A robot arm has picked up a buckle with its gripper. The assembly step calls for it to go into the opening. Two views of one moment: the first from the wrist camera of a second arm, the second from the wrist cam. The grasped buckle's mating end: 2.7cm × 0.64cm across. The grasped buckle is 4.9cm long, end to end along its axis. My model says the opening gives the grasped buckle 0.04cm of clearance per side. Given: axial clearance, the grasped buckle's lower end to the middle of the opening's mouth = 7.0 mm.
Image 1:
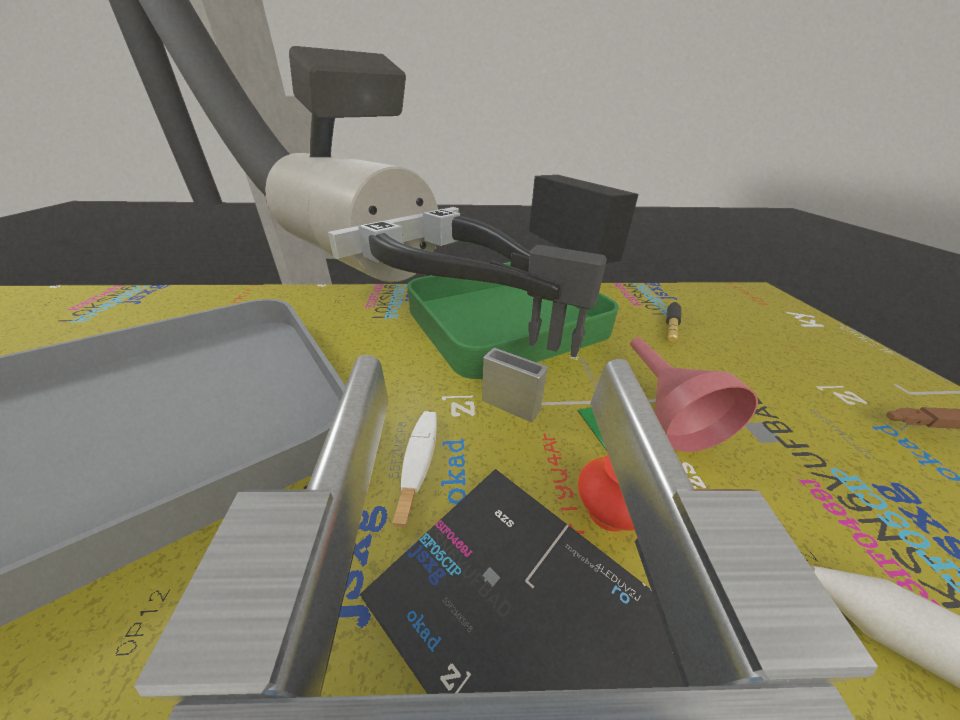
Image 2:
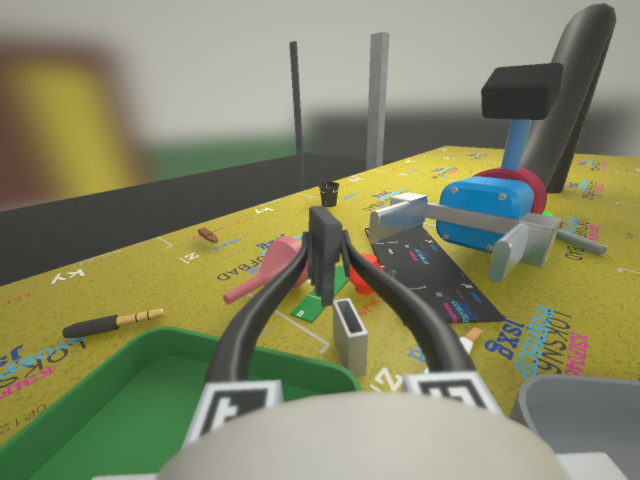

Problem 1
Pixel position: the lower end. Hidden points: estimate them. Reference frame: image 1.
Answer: [553, 347]
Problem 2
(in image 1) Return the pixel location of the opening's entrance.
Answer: [515, 361]
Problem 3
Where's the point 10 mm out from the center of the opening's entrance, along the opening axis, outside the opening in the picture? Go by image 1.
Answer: [516, 345]
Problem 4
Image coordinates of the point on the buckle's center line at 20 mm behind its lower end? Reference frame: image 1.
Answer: [558, 313]
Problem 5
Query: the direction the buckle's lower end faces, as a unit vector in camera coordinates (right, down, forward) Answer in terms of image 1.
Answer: [0.02, 0.77, 0.63]
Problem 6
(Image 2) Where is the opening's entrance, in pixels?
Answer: [349, 315]
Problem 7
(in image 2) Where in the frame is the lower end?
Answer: [320, 293]
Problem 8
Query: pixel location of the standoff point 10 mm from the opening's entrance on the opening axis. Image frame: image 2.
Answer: [349, 301]
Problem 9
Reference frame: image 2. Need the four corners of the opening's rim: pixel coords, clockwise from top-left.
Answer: [336, 301], [347, 299], [363, 331], [350, 333]
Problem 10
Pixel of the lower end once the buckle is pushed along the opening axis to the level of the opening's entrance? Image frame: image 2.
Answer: [321, 303]
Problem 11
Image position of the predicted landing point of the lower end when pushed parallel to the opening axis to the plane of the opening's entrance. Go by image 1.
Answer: [551, 358]
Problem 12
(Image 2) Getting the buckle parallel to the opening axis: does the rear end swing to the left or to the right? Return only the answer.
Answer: left
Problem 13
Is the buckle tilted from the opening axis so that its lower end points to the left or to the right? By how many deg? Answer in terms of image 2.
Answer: left, 4°
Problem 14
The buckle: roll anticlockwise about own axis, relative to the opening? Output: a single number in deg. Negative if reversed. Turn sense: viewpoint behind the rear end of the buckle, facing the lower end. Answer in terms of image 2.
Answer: +5
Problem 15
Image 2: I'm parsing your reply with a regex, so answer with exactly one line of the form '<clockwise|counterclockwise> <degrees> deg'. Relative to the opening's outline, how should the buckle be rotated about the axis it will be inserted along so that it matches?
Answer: clockwise 5 deg
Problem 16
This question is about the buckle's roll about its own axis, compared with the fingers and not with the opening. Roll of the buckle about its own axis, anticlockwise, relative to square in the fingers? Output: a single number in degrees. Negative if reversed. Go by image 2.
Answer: +16
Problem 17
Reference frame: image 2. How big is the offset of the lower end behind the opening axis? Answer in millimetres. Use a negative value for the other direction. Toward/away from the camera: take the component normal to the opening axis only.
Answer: +11.0
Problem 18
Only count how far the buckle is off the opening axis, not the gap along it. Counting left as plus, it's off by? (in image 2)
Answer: 15.9 mm
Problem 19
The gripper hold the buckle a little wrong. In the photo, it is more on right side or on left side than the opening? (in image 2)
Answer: Left side
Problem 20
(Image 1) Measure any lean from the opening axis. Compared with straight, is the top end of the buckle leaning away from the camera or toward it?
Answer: Toward
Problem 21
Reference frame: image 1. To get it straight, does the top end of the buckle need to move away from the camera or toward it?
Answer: Away
